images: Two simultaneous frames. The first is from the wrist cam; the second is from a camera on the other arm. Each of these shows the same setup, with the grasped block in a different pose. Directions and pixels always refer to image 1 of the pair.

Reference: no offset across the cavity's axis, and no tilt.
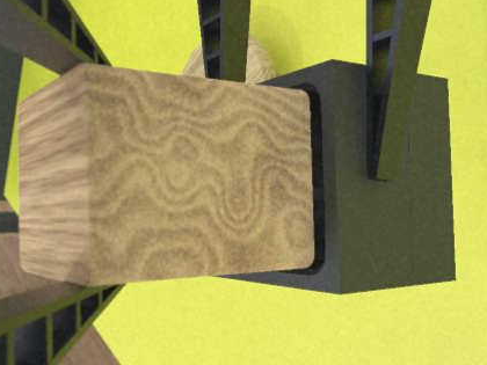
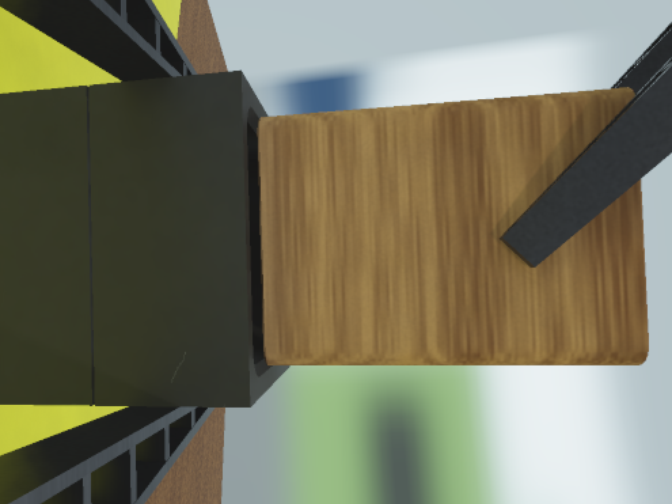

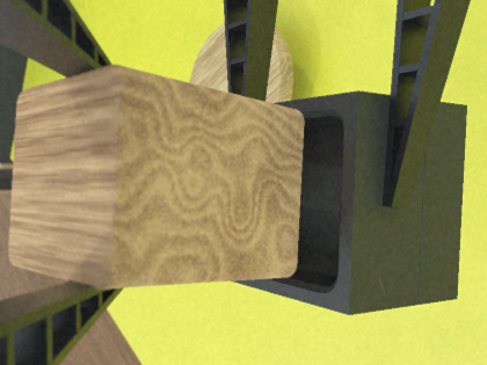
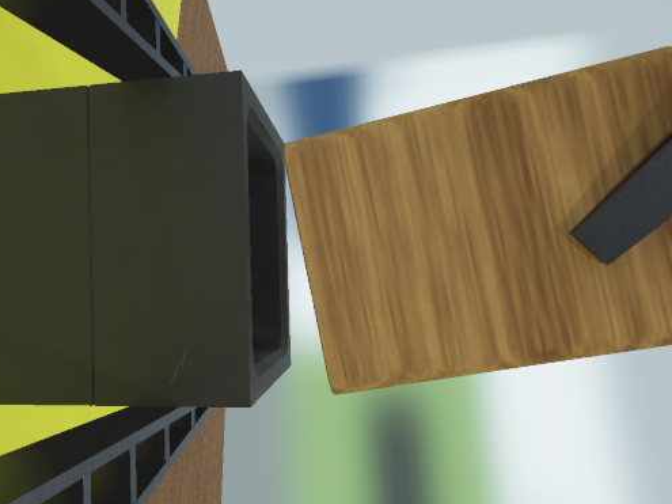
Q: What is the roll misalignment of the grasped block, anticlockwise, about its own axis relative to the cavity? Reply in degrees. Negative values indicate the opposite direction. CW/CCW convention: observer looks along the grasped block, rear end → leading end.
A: 2
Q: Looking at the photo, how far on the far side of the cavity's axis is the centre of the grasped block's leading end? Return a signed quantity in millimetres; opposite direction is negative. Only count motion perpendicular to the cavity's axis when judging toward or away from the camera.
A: 5.8
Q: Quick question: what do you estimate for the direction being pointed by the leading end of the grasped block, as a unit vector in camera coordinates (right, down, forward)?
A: [0.79, 0.05, 0.61]

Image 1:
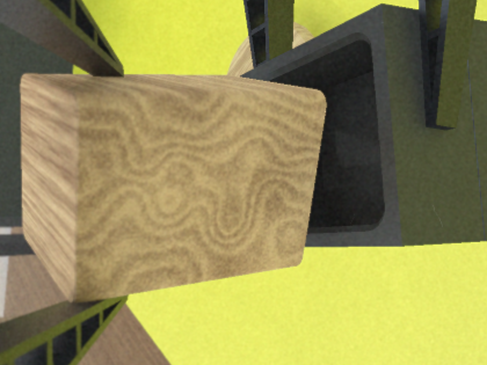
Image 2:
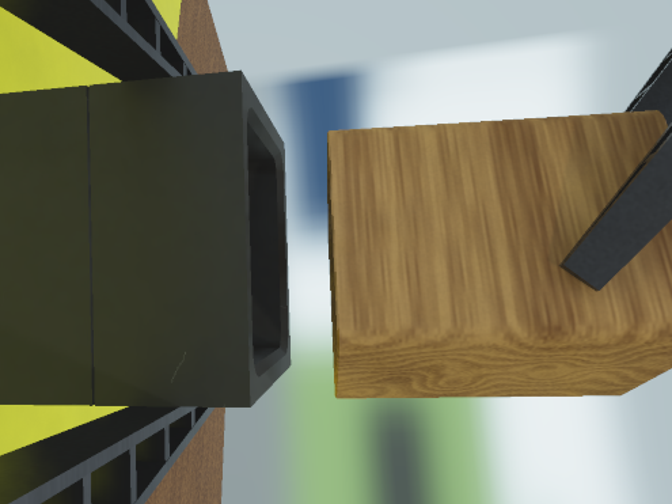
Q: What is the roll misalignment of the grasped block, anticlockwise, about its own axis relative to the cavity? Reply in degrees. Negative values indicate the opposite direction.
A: -22
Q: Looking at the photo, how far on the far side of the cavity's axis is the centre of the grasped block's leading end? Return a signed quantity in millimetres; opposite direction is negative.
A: 6.3
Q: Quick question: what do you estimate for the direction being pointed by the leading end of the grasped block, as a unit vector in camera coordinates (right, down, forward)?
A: [0.92, -0.09, 0.39]

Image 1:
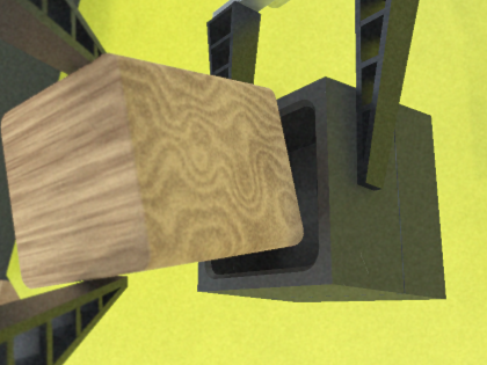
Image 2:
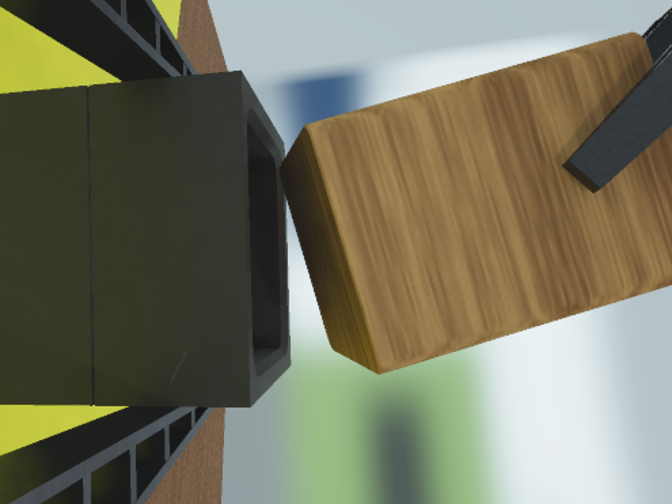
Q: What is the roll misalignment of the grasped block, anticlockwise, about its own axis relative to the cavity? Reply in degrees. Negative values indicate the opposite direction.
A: 2
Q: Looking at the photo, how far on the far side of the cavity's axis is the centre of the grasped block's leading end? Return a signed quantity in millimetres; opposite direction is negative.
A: 3.9
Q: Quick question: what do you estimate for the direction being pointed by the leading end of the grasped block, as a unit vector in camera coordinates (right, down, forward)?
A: [0.72, -0.03, 0.69]

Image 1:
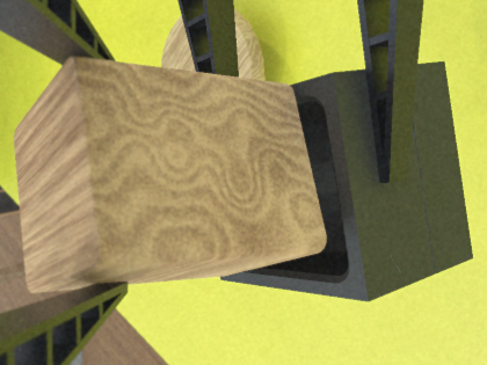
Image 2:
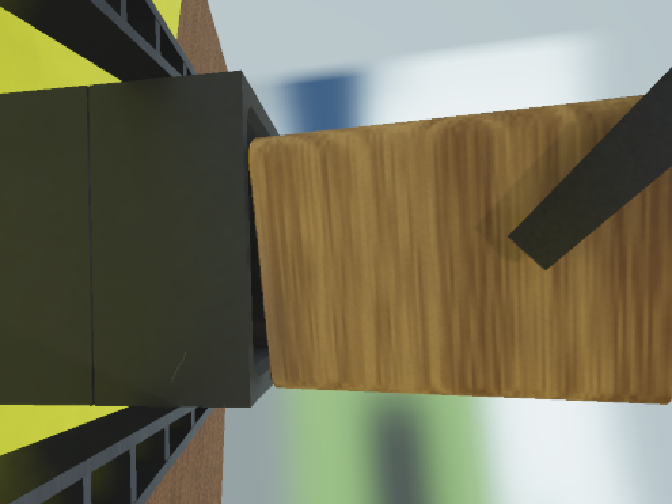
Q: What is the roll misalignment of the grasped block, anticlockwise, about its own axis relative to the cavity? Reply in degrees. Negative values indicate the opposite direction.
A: 14
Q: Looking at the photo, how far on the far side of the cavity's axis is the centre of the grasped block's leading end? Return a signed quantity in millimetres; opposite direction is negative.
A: 0.1
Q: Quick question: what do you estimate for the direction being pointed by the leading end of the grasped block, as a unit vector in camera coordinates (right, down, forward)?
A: [0.88, 0.00, 0.47]
